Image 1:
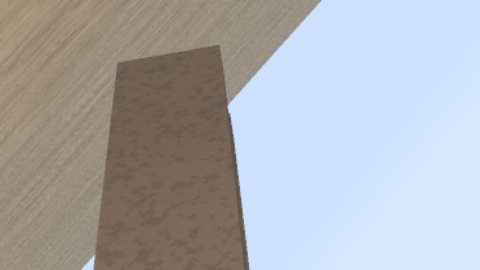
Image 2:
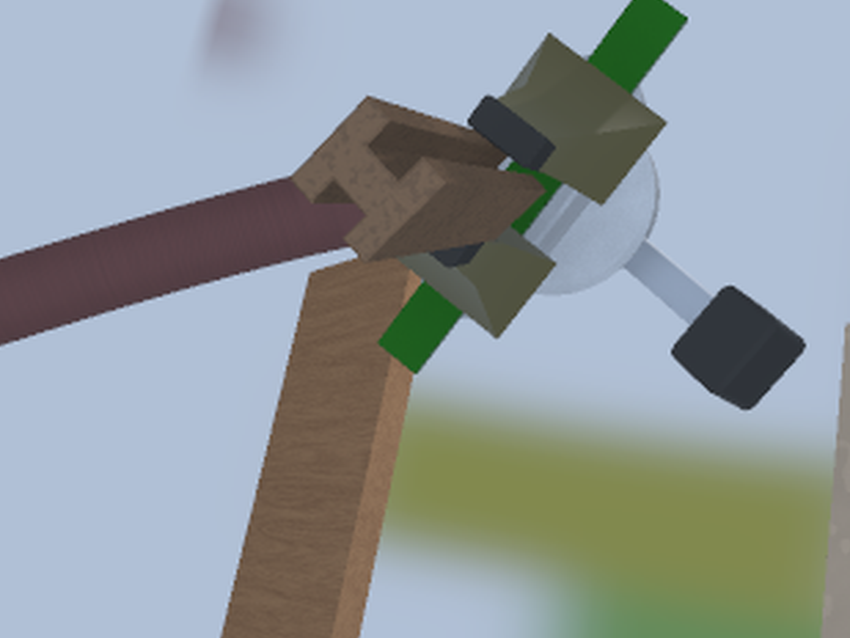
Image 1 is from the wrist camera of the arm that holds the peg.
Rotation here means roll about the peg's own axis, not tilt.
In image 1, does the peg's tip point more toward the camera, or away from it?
Away
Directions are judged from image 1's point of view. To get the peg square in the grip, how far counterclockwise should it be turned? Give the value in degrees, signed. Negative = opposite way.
-10
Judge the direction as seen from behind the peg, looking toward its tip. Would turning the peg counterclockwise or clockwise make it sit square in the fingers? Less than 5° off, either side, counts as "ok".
Clockwise
